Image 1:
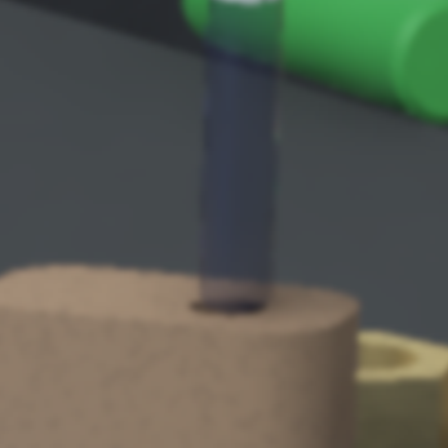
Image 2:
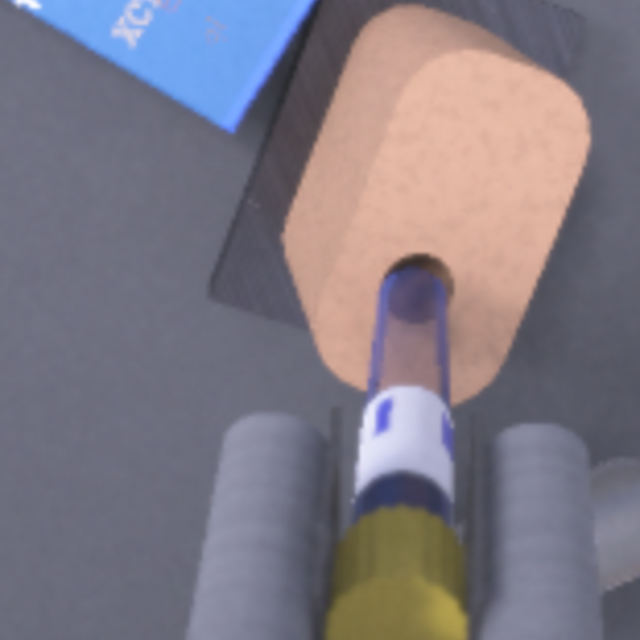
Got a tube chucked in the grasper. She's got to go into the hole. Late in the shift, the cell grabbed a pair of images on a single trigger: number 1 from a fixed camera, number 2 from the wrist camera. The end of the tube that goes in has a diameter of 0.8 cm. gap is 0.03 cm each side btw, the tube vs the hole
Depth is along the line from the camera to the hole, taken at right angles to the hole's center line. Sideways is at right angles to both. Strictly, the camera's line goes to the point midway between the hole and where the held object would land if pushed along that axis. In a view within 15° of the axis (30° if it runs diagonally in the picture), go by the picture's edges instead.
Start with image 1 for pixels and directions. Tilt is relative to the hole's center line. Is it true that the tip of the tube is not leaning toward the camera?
Yes
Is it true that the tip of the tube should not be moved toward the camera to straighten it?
No
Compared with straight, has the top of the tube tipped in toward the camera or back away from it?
It has tipped 11 degrees in toward the camera.
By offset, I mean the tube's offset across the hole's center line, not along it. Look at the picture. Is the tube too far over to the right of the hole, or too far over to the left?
right
